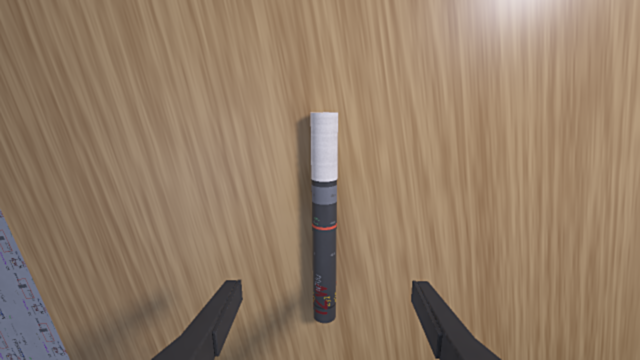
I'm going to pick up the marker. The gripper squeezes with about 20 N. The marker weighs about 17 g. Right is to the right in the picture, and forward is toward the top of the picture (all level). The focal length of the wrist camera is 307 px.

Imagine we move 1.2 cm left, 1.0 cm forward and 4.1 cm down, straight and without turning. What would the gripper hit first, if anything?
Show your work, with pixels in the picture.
Path of the gripper's tip: [326, 289] to [305, 231]
Height above the table: 7.1 cm to 3.0 cm
Nothing is in the way.
Answer: Nothing

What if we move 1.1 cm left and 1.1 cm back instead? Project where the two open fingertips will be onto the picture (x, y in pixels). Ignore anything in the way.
[219, 309] and [384, 310]

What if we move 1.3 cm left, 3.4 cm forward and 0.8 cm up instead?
[201, 226] and [390, 226]

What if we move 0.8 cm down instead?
[246, 279] and [407, 280]

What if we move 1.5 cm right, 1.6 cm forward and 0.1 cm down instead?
[273, 256] and [447, 257]

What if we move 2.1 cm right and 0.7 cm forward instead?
[287, 276] and [459, 277]

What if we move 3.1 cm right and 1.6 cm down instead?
[311, 271] and [464, 272]
